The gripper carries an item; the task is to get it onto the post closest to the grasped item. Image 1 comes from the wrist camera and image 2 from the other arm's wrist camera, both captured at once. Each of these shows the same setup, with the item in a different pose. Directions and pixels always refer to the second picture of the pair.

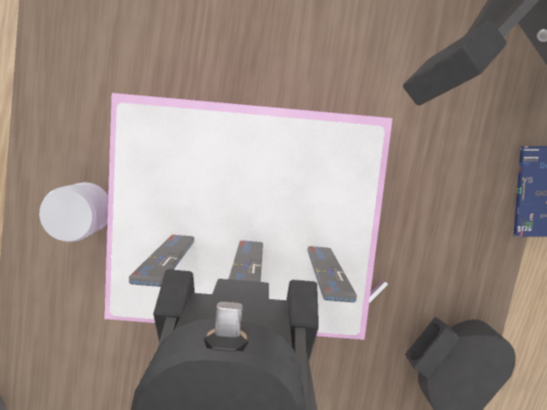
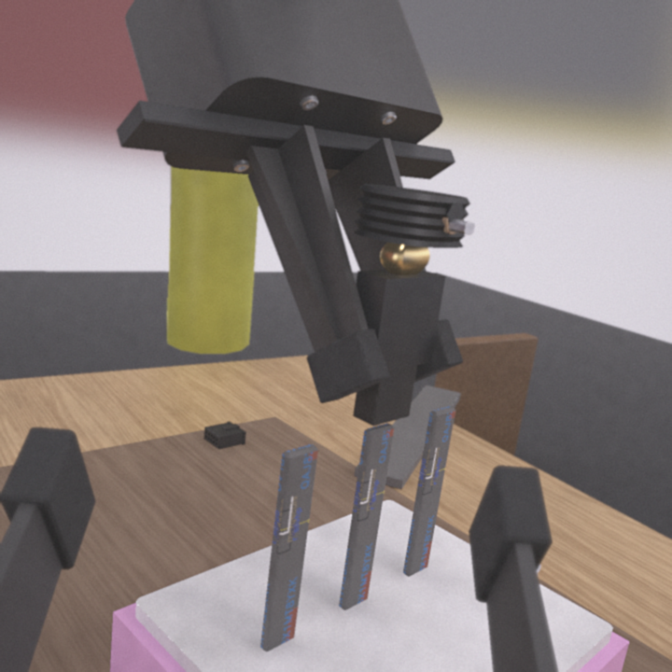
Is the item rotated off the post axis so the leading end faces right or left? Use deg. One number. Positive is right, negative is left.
0
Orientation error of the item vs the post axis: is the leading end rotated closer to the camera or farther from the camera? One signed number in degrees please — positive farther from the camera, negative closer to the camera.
0
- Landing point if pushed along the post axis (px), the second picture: [379, 426]
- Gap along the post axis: 3.4 mm

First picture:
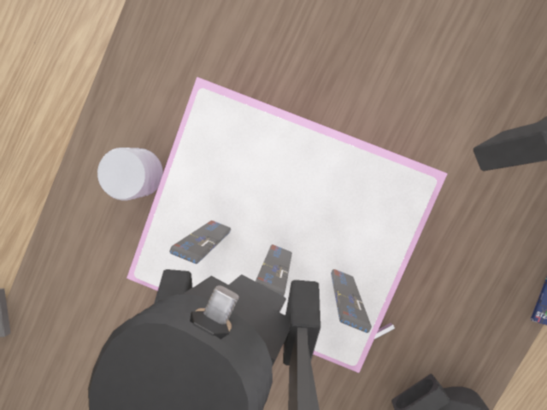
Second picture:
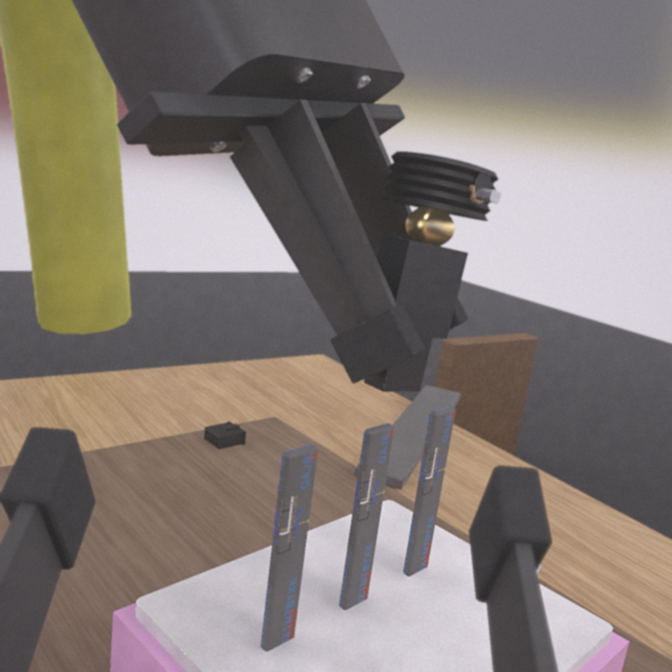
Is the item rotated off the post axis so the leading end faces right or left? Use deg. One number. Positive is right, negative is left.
-5
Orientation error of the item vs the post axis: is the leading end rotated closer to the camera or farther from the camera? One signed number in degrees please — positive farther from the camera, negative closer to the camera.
-5
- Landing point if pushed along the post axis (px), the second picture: [386, 425]
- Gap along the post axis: 12.4 mm

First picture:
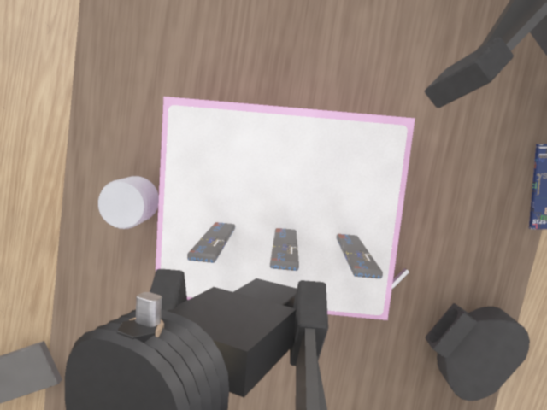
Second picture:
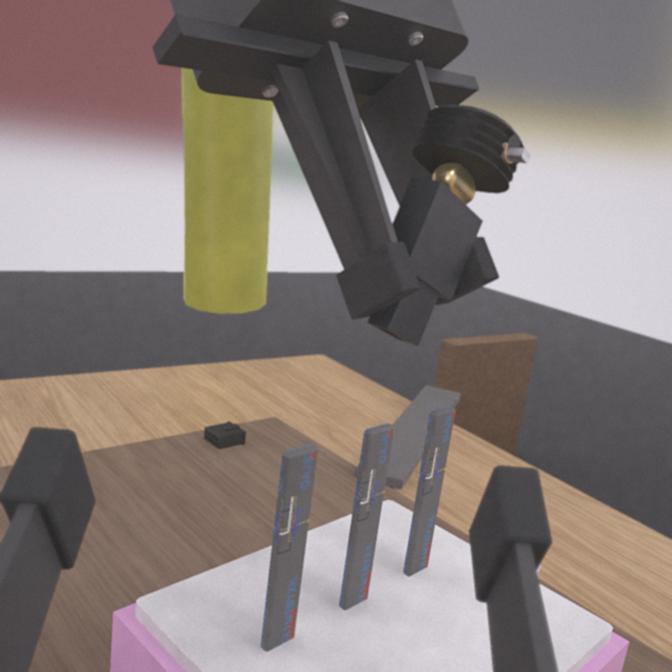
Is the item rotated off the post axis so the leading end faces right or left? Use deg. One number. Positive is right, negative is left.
-14
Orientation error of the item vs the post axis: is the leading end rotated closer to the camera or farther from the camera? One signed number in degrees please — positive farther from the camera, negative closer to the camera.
-20
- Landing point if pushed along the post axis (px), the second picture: [379, 423]
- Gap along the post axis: 28.5 mm

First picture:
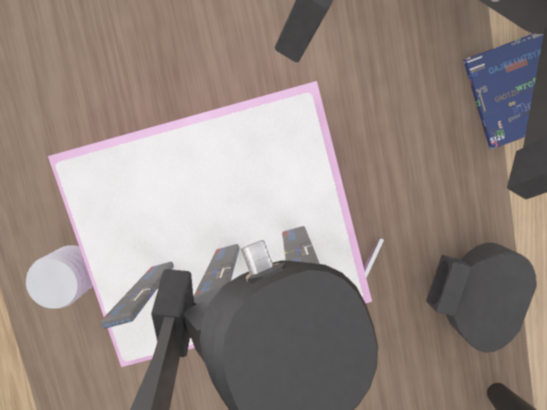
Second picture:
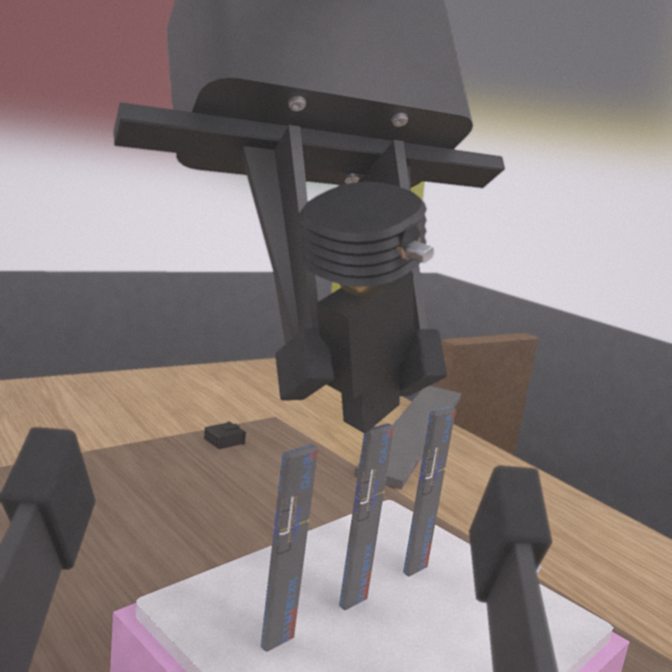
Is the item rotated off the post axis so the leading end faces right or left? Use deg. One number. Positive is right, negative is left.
8
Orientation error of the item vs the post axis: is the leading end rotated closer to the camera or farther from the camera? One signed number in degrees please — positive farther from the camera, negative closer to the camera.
22
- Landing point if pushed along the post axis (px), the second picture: [369, 427]
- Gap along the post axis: 4.7 mm

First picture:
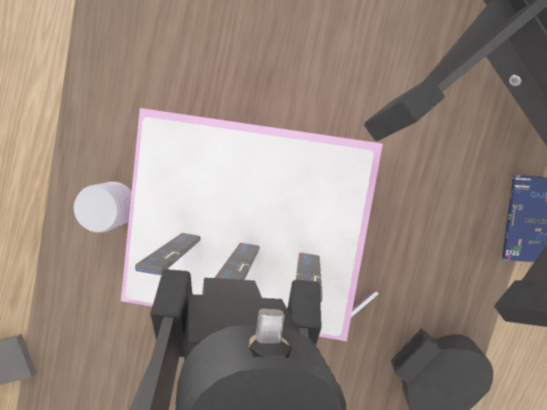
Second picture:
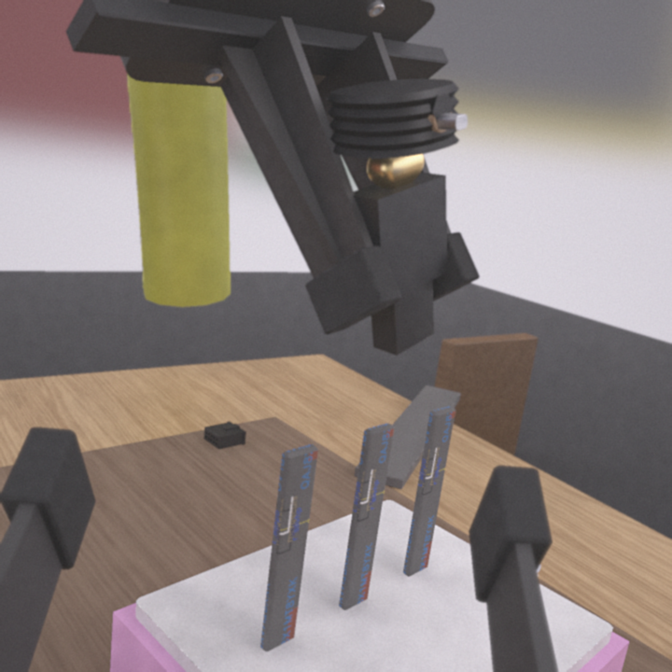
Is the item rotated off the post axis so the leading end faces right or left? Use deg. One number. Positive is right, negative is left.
10
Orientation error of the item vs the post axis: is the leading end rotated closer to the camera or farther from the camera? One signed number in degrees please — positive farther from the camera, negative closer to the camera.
13
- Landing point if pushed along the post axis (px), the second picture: [388, 440]
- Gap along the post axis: 30.2 mm
